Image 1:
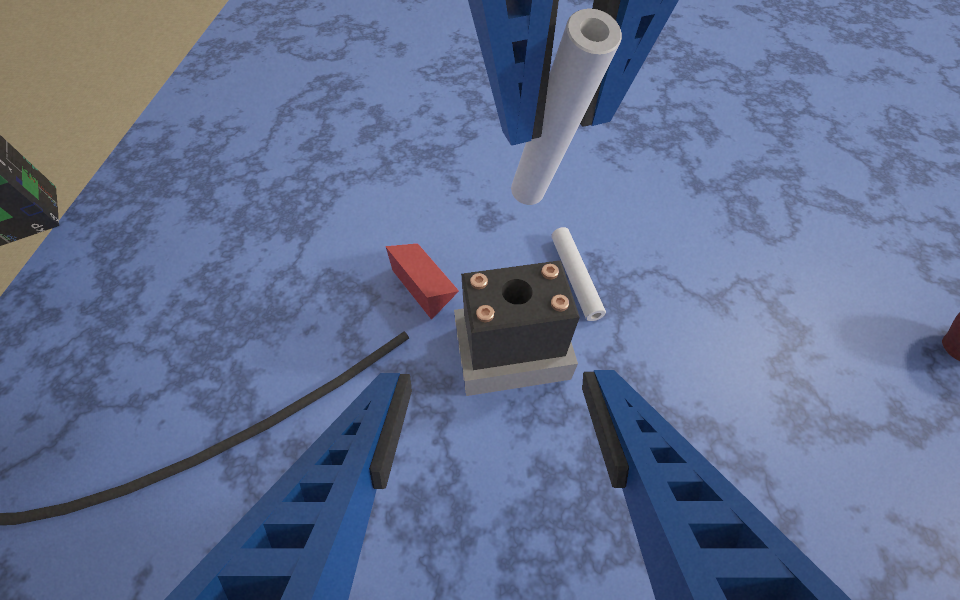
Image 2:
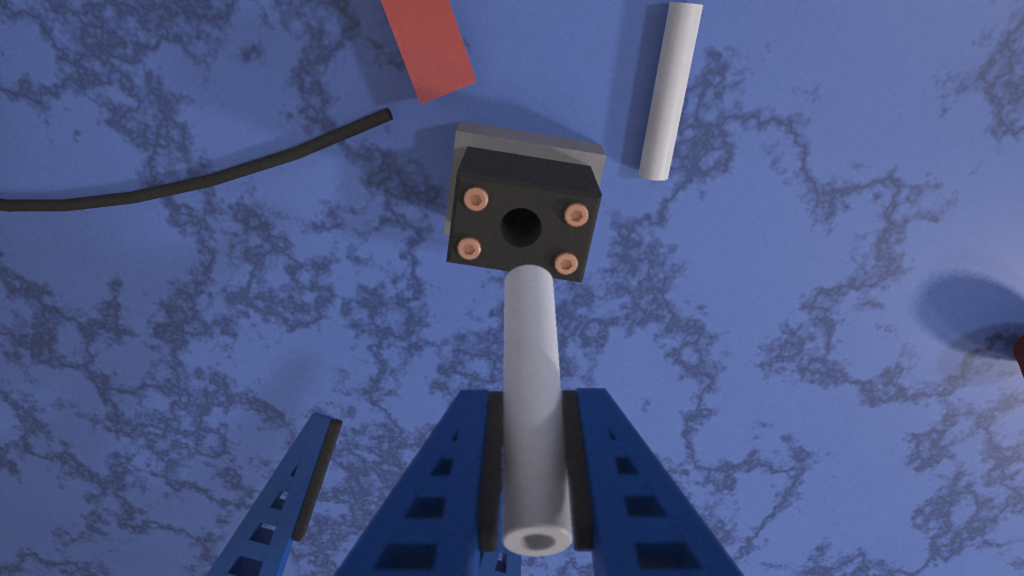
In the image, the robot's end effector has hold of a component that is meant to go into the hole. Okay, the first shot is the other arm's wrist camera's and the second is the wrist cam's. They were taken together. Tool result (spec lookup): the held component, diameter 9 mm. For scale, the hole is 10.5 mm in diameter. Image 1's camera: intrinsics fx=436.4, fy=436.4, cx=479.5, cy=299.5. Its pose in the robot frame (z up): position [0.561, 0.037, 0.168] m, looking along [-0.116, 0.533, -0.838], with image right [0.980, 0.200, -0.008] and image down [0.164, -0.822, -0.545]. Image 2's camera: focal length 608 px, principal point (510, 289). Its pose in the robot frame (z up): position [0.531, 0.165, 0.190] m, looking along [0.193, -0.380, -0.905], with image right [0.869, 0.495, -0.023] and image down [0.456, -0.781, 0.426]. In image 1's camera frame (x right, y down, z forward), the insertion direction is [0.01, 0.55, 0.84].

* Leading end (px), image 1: (527, 189)
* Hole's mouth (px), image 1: (517, 291)
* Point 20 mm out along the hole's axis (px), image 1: (521, 254)
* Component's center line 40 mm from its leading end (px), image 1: (576, 72)
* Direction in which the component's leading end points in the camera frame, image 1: [-0.11, 0.27, 0.96]
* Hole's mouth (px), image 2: (520, 227)
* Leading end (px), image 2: (528, 283)
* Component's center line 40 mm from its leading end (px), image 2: (535, 480)
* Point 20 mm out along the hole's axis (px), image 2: (520, 258)
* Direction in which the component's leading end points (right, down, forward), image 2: [0.00, -0.69, 0.73]
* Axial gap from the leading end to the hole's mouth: 41.7 mm
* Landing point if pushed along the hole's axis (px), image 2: (527, 213)
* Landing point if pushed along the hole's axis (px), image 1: (517, 281)
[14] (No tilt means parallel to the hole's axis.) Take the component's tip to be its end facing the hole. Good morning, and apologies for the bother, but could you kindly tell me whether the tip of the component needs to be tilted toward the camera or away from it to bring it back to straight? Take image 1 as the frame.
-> Toward
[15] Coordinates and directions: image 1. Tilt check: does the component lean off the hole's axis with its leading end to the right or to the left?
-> Left
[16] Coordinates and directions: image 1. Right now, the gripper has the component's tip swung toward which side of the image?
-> Left
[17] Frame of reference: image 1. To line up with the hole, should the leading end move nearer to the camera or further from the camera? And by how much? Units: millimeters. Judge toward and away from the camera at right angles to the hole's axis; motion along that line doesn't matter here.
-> Nearer, 4.2 mm
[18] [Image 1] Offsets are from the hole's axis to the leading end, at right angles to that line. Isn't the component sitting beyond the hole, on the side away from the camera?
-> Yes
